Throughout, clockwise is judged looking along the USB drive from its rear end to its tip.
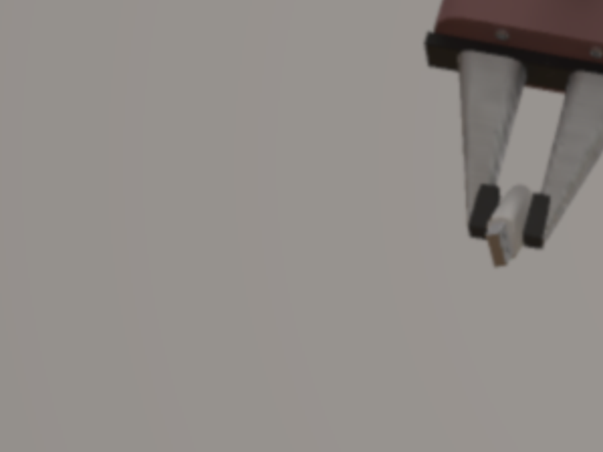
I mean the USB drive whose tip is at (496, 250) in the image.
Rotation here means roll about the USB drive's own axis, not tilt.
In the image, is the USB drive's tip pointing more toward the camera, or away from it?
Toward
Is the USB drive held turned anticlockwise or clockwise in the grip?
Clockwise
